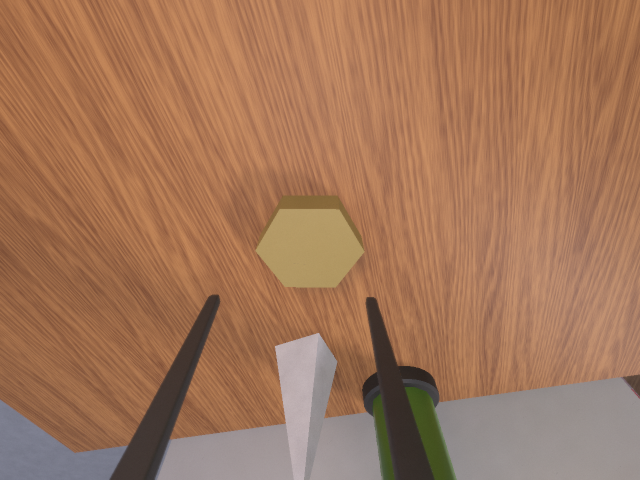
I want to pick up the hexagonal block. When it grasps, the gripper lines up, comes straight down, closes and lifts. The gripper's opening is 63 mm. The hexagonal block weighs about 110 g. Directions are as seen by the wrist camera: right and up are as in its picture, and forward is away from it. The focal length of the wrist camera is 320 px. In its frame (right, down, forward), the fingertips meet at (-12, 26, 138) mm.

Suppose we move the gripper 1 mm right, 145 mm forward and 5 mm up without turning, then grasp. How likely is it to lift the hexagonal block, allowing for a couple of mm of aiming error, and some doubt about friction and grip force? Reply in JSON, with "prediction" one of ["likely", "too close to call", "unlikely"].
{"prediction": "too close to call"}
